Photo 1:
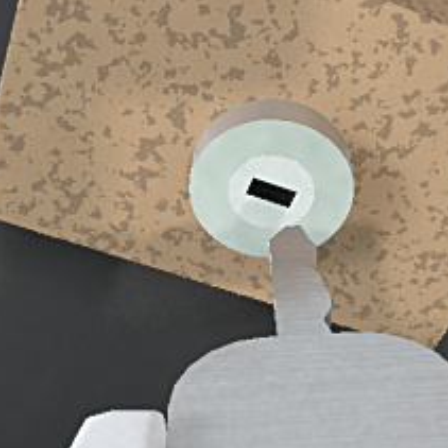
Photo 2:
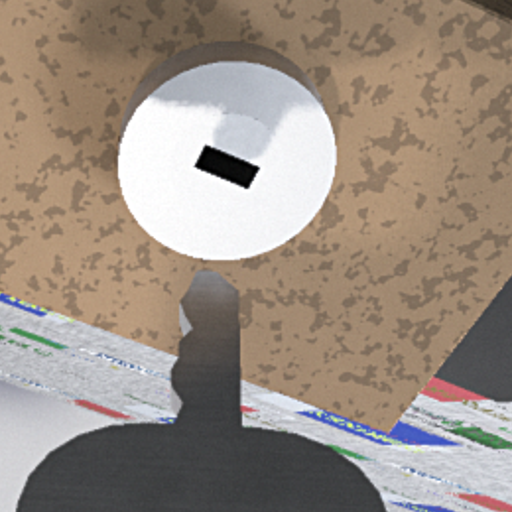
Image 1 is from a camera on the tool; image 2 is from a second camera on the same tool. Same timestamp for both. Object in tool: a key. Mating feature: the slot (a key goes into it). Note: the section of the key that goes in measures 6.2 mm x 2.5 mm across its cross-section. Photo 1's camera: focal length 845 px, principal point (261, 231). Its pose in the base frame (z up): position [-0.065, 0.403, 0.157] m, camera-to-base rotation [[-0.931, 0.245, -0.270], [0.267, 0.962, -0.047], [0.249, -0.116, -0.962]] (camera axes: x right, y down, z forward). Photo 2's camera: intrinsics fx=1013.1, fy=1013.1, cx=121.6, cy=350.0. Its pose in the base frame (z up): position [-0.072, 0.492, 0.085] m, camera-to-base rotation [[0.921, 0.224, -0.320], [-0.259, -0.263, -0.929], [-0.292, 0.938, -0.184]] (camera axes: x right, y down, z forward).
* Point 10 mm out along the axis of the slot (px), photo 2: (233, 211)
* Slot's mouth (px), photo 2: (226, 167)
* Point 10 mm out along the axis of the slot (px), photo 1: (270, 234)
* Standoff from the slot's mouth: 16.1 mm
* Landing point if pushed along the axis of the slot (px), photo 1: (291, 165)
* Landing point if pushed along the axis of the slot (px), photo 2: (198, 203)
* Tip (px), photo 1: (293, 234)
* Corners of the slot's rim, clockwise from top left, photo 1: (253, 176), (297, 191), (289, 208), (245, 193)
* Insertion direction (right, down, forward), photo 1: [0.01, -0.59, 0.81]
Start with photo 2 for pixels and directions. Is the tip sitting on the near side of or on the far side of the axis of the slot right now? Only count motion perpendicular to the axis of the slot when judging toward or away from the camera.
Far side
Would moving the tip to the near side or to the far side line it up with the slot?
Near side
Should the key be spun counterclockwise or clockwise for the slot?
Clockwise
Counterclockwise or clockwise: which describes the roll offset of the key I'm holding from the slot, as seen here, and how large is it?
Counterclockwise, 24°.
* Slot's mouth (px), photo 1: (271, 192)
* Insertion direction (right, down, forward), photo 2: [0.01, -0.59, 0.81]
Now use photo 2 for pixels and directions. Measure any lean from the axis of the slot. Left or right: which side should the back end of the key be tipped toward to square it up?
Right
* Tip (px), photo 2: (205, 281)
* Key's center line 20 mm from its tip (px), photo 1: (307, 337)
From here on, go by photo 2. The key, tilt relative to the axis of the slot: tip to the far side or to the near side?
Near side
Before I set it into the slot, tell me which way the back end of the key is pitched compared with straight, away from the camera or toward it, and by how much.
Away from the camera by 4°
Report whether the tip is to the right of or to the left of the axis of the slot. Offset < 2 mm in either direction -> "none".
Left
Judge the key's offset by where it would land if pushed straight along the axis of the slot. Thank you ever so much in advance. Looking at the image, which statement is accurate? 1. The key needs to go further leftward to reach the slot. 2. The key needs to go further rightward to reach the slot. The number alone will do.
2
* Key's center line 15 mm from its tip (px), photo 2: (203, 384)
